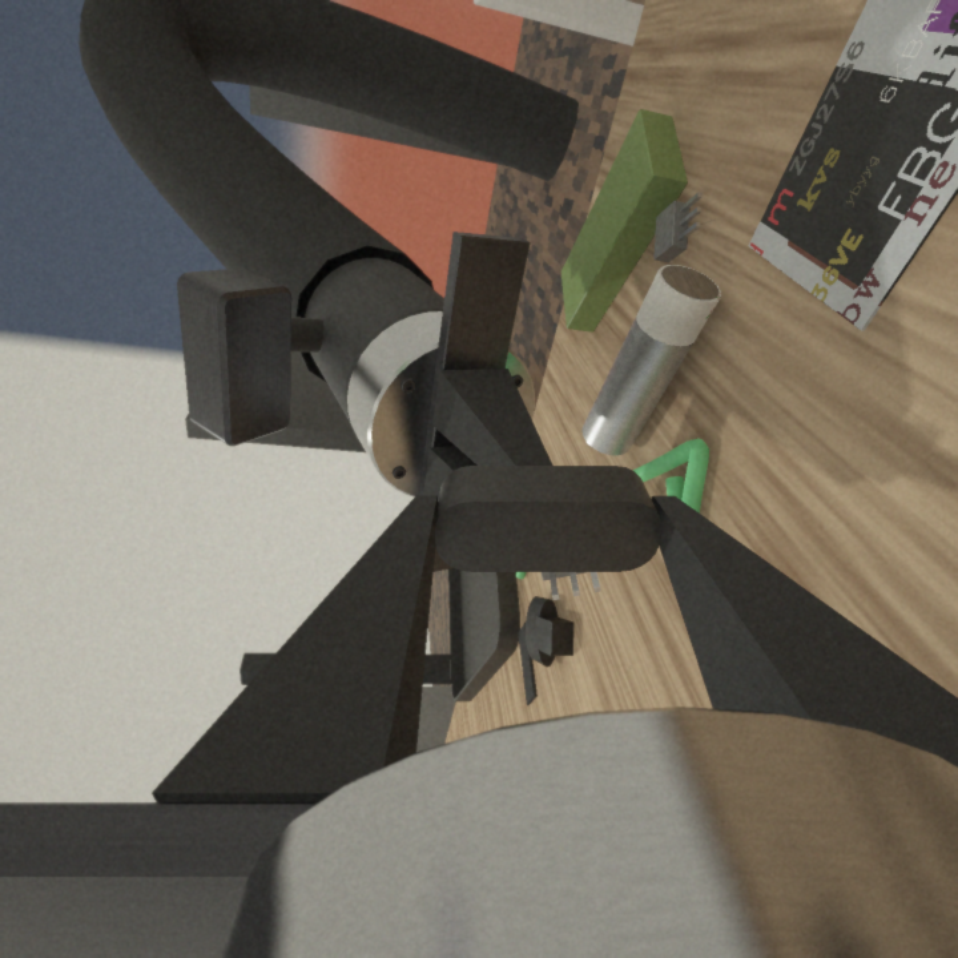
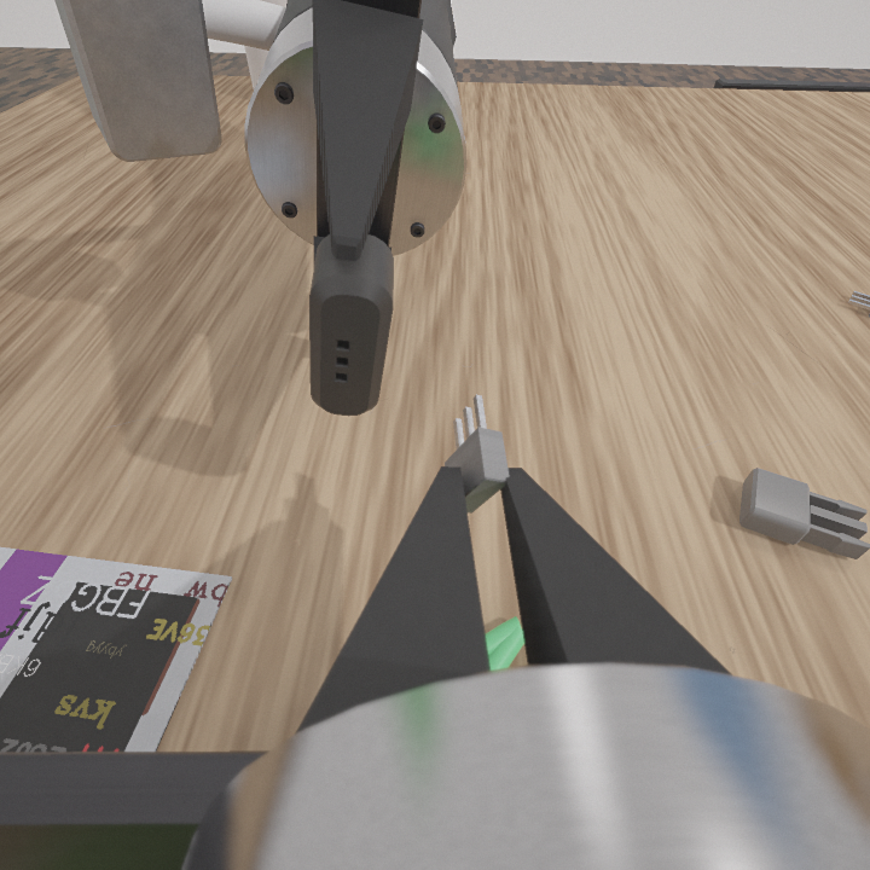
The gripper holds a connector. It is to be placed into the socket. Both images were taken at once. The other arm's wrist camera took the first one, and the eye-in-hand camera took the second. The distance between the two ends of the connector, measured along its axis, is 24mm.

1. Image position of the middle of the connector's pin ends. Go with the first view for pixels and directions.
(576, 593)
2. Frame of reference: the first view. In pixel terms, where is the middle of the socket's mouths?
(539, 489)
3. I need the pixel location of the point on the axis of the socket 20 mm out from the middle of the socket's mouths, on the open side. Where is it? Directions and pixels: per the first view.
(532, 446)
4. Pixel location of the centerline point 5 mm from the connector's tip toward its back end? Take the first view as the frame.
(574, 580)
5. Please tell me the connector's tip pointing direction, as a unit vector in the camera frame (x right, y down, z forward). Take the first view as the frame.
[-0.03, 0.47, -0.88]
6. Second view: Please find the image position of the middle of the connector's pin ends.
(467, 409)
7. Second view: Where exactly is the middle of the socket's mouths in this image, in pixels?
(342, 362)
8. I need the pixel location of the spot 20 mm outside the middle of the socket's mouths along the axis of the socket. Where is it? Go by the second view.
(334, 439)
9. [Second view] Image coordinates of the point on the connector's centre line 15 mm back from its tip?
(473, 463)
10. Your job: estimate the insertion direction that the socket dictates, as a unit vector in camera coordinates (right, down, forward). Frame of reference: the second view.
[-0.04, -0.82, 0.56]
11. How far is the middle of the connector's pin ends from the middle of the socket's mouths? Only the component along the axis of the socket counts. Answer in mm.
1.2 mm
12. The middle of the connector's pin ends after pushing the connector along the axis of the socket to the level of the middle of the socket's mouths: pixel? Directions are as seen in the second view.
(466, 405)
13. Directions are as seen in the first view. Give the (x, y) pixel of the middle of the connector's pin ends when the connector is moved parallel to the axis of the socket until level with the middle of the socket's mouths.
(577, 597)
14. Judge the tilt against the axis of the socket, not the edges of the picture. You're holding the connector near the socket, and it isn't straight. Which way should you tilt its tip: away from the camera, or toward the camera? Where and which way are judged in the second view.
away
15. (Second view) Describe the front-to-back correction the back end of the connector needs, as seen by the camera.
Leaning toward the camera
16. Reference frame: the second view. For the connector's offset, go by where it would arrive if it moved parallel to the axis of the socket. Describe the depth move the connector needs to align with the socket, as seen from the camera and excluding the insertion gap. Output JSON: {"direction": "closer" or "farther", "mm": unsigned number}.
{"direction": "closer", "mm": 14.7}
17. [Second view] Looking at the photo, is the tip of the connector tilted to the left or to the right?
To the left.
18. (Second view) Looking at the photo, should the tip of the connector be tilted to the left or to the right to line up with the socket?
To the right.
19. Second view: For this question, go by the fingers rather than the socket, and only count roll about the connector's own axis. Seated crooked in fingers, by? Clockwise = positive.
+24°
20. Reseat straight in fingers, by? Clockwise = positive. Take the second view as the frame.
-24°
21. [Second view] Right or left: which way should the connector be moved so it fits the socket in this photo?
left
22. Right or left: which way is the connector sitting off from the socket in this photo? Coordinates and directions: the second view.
right
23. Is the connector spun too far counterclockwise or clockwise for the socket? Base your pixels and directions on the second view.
Clockwise
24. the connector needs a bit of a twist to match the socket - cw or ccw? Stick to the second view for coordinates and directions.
ccw
